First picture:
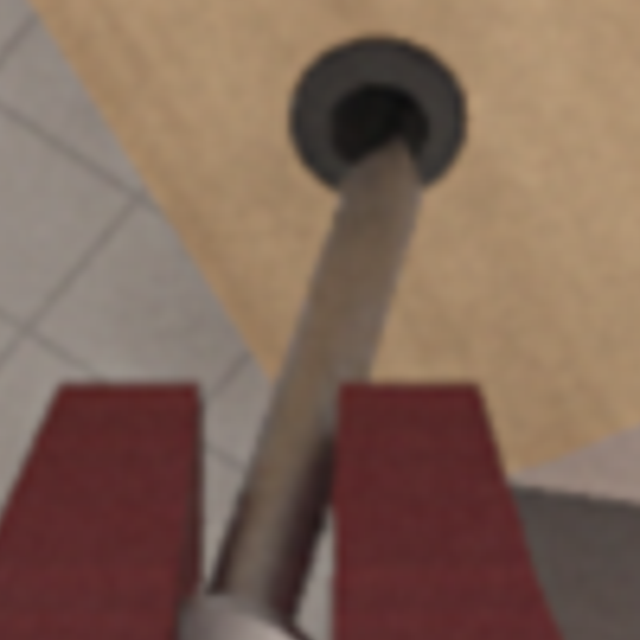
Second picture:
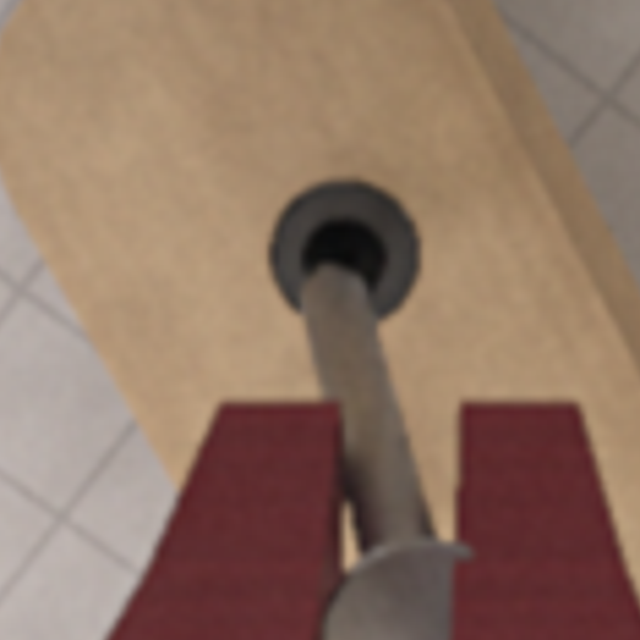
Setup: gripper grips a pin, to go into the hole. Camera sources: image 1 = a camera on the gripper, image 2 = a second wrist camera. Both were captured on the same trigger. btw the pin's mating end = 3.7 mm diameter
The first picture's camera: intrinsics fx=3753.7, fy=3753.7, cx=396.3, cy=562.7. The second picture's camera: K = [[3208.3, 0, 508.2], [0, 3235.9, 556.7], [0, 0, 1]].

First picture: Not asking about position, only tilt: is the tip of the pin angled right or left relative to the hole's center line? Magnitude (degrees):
right, 8°
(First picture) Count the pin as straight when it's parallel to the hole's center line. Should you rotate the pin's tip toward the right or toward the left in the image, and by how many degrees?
Toward the left, 8°
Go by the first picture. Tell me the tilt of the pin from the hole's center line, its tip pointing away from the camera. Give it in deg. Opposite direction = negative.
4
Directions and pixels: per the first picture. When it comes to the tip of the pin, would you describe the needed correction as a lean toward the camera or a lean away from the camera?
Toward
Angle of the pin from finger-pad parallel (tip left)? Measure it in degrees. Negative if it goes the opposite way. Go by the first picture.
-8
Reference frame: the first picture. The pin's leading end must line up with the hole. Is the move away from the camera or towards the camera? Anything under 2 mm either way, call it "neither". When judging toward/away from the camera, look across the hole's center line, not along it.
neither
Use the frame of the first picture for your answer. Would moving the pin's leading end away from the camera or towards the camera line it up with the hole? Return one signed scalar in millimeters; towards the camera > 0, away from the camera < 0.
-0.1
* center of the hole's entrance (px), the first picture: (378, 128)
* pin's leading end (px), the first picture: (398, 143)
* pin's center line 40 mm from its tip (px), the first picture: (258, 583)
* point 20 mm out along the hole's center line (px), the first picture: (376, 350)
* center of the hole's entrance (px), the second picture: (344, 259)
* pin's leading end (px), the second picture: (325, 268)
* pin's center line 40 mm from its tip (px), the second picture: (400, 555)
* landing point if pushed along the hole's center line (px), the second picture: (326, 261)
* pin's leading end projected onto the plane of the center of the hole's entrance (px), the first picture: (398, 126)
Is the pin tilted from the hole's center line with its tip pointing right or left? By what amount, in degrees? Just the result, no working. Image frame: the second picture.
left, 8°
